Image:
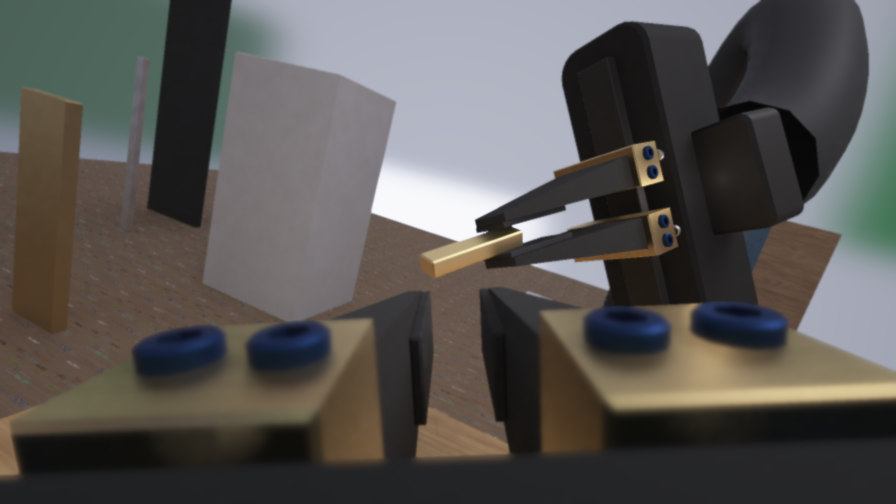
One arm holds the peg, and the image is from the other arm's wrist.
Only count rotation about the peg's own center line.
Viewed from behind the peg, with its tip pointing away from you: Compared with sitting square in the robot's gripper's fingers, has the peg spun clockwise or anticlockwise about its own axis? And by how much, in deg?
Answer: Anticlockwise, 23°
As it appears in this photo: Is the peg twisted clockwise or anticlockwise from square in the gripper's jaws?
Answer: Clockwise
